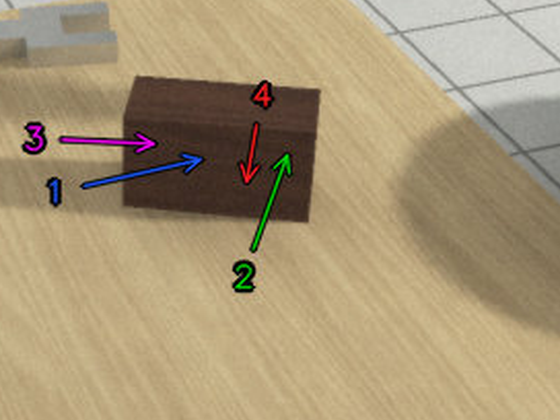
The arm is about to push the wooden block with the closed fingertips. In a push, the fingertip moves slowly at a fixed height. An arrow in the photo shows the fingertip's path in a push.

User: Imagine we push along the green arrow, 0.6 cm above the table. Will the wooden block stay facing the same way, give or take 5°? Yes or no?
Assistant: No
